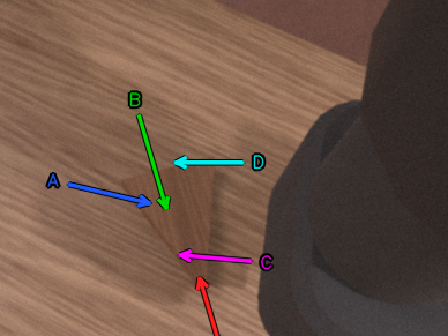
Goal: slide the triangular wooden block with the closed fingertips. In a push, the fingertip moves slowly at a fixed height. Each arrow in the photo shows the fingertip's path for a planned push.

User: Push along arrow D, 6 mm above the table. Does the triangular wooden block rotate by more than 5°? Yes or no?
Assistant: Yes
